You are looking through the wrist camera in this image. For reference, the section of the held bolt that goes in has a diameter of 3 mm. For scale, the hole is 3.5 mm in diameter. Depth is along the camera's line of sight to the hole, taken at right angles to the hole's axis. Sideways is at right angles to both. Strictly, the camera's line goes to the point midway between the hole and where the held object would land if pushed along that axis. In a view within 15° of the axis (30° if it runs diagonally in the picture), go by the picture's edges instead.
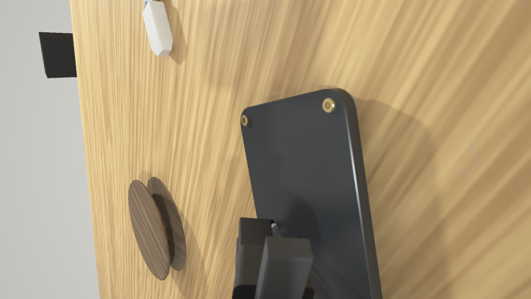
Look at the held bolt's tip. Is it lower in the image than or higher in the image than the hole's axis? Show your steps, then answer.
Tip at [275, 226], hole at [272, 223]
Gap along the axis ≈ 0.3 mm
Pushed straight in, it lands at [275, 226]
Its miss has a component of 3.9 px down in the image
Scale that way ≈ 2.35 px/mm
Offset = 3.9 / 2.35 = 1.7 mm
Final answer: lower
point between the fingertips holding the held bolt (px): [253, 232]
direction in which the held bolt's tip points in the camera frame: [0.69, -0.28, 0.67]
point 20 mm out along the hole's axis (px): [235, 240]
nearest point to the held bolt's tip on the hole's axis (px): [272, 223]
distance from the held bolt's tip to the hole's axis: 2.0 mm
